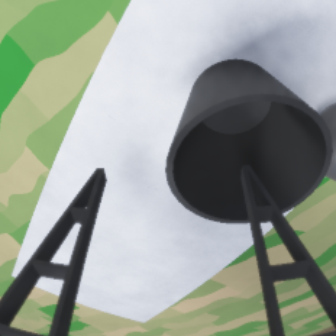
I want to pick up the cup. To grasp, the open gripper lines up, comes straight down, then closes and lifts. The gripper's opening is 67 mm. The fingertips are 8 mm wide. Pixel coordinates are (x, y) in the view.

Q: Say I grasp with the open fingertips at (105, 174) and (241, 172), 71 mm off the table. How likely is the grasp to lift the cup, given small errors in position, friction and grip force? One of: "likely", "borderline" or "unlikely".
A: borderline
